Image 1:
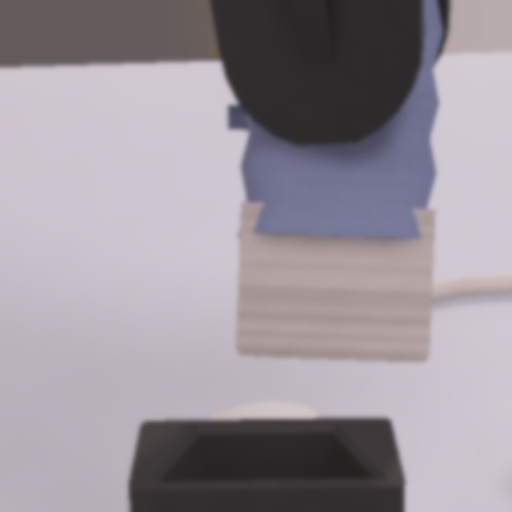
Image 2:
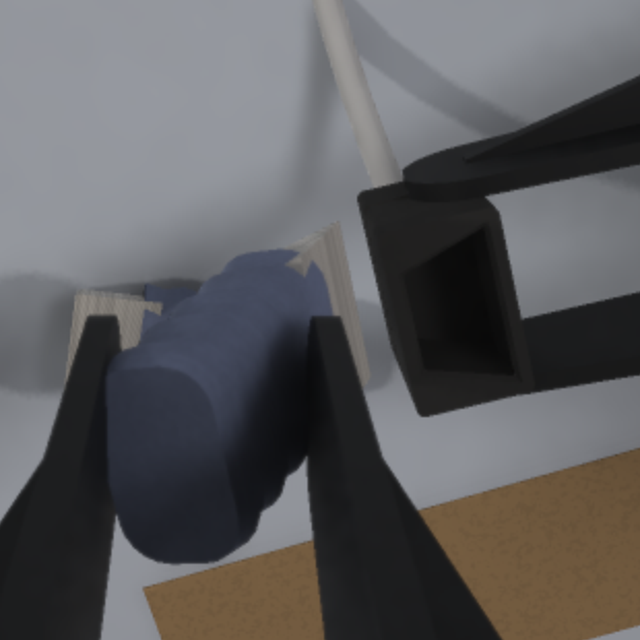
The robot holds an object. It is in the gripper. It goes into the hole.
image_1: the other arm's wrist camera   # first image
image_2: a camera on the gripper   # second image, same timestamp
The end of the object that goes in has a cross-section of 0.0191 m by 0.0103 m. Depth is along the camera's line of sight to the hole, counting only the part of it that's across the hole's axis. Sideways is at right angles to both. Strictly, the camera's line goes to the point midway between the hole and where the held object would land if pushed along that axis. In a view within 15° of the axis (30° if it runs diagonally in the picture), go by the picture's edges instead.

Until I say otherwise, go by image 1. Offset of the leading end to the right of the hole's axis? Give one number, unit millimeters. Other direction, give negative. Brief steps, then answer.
Leading end at [330, 359], hole at [266, 451]
Gap along the axis ≈ 2.5 mm
Pushed straight in, it lands at [330, 382]
Its miss has a component of 63.7 px right
Scale that way ≈ 10.32 px/mm
Offset = 63.7 / 10.32 = 6.2 mm
Final answer: 6.2
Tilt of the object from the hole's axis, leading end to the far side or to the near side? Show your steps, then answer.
If it were straight, the object would be seen about 69° from end-on
It's seen about 90° from end-on
Its back end leans 90 - 69 = 21° to the far side, so its leading end points to the near side
Final answer: Near side
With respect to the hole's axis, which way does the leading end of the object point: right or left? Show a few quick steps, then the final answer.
Leading end at [330, 359]
20 mm back along its center line: [338, 163]
If it were straight, that would be at [331, 165]
The difference has a component of 8.2 px right
At about 10.13 px/mm, that's 8.2 / 10.13 = 0.8 mm
Its back end leans asin(0.8 / 20) = 2° that way, so its leading end points left
Final answer: Left
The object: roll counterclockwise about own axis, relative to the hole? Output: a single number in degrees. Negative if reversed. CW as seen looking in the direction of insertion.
-1
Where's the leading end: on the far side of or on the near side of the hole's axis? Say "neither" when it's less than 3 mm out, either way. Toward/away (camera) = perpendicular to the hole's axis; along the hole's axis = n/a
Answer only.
Far side
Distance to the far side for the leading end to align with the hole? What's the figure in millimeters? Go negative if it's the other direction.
-16.4
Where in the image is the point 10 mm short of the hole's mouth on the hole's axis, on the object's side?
[265, 348]
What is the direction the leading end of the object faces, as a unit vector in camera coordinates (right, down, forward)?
[-0.04, 1.00, 0.02]
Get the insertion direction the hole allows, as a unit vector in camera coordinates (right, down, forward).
[0.01, 0.92, 0.39]
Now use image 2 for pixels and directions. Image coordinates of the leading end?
[315, 301]
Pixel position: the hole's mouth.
[457, 314]
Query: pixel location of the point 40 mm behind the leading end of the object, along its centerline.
[180, 449]
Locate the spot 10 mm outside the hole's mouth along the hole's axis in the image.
[474, 342]
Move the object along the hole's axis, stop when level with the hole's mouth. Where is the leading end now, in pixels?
[313, 294]
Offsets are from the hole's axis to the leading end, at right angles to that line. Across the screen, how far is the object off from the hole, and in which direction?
14.9 mm to the left
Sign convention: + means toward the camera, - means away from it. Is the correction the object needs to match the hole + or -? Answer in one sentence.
The correction is -.
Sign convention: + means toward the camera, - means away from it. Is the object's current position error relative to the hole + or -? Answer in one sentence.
The error is +.
